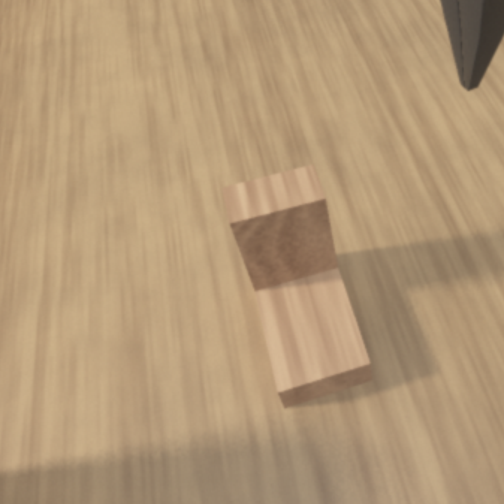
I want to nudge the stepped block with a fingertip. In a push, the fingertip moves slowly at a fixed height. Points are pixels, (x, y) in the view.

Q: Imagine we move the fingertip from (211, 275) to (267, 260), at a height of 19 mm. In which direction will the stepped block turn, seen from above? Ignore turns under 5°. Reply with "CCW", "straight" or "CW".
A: CW
